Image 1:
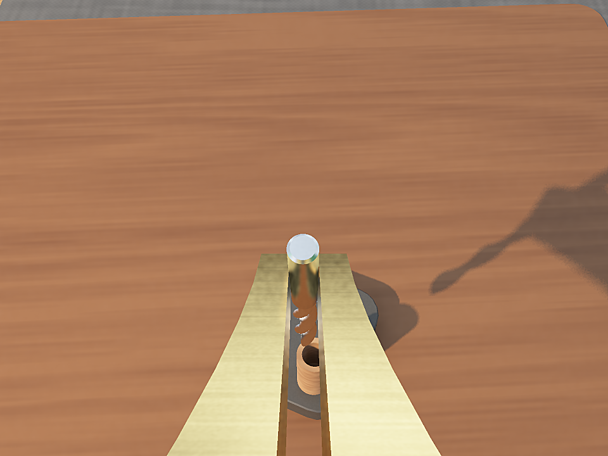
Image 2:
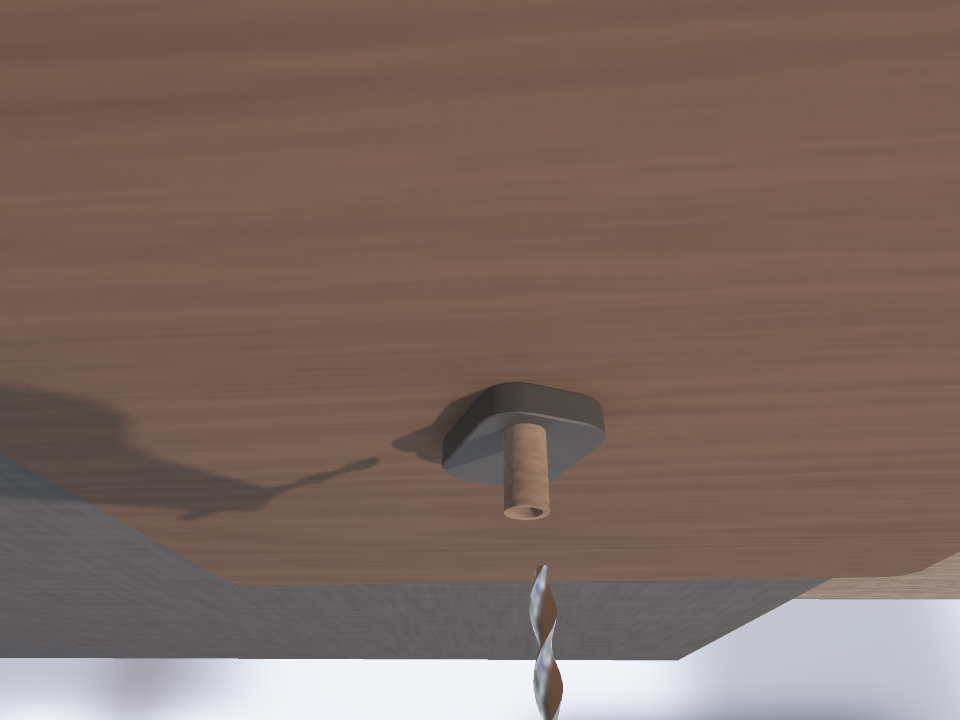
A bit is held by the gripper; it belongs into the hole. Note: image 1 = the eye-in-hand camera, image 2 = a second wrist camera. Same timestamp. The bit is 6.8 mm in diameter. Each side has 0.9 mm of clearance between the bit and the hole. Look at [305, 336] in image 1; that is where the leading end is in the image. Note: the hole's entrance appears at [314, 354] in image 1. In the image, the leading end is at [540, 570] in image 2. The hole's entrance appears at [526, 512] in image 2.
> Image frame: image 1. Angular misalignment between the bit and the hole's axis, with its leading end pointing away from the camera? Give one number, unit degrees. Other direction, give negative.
+10
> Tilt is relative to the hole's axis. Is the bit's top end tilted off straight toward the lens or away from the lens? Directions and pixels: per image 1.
Toward the lens, 10 degrees.
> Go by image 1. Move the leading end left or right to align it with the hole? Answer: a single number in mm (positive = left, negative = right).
-3
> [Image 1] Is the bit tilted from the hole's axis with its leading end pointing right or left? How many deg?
0 degrees
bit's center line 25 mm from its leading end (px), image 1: [305, 314]
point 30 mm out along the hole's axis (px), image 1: [316, 316]
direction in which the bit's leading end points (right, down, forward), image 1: [0.01, 0.40, 0.91]
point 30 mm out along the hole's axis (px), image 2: [530, 633]
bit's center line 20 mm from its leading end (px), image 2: [546, 652]
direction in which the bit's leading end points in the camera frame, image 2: [0.00, -0.74, 0.67]
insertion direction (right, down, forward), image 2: [0.00, -0.85, 0.53]
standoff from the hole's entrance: 15 mm
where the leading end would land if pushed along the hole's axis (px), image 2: [538, 512]
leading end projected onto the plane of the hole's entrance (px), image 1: [305, 354]
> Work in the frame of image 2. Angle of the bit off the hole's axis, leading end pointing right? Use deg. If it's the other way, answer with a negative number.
-1
